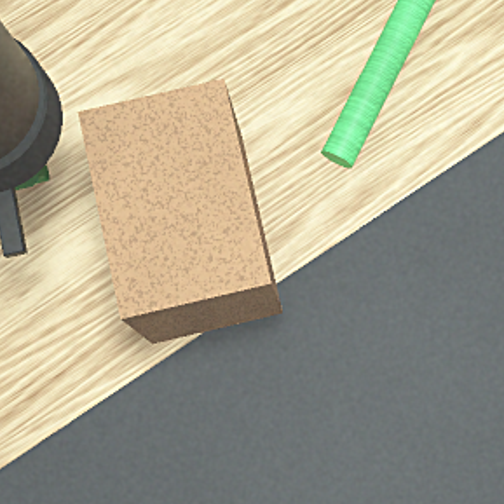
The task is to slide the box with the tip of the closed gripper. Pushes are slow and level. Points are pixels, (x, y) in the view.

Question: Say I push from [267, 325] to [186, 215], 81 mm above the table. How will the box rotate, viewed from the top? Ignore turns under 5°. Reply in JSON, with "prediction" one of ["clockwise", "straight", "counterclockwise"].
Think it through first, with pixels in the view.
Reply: In the view, it goes mostly up.
The center of mass is at [186, 218]. Projected to the push's height, it's at [175, 199].
The push's line passes through the center of mass.
Pushing up, through the center of mass, slides it with almost no turn.
Answer: {"prediction": "straight"}
